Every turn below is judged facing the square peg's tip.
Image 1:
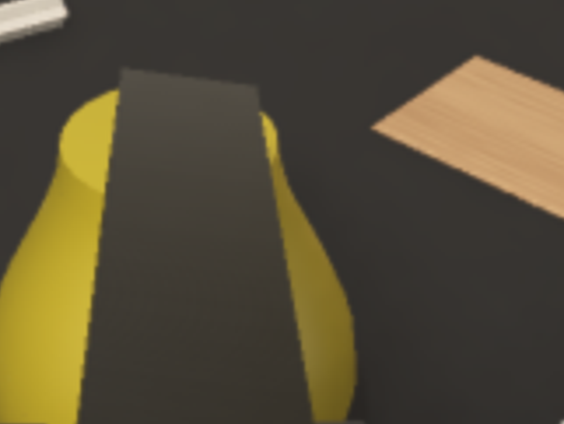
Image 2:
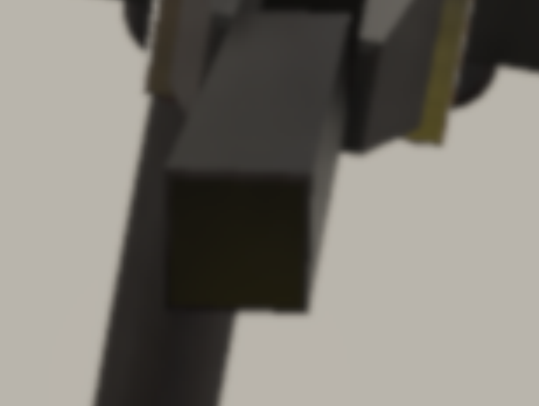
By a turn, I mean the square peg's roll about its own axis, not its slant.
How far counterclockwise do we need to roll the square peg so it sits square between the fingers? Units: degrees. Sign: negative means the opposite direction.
-8
